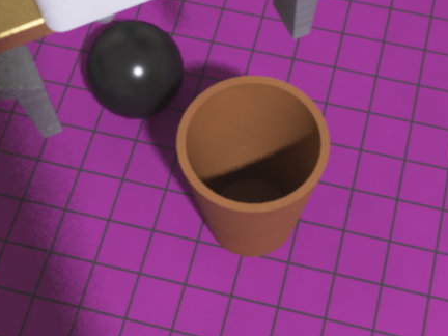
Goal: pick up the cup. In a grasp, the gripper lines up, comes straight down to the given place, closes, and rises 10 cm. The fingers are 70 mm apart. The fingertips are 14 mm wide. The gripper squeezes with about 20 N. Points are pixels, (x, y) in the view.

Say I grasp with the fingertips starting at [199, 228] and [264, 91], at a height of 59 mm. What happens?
It's held firmly, and lifts cleanly.
